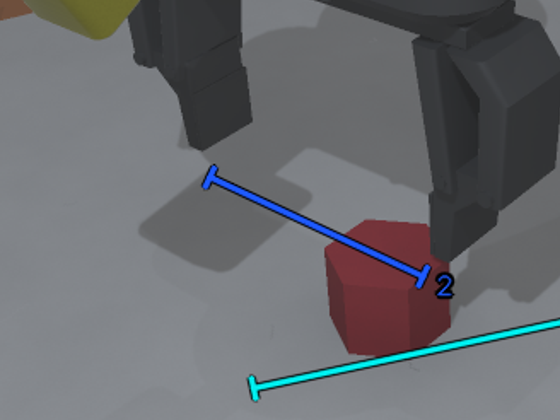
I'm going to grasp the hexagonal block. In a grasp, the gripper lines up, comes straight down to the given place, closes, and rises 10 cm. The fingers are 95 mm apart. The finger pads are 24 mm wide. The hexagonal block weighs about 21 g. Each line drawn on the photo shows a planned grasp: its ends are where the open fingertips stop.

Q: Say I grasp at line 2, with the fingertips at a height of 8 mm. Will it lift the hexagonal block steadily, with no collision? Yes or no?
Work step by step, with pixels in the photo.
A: Open fingertips: [209, 177] and [423, 276]
Way in: a finger hits the hexagonal block at [428, 227].
Answer: No
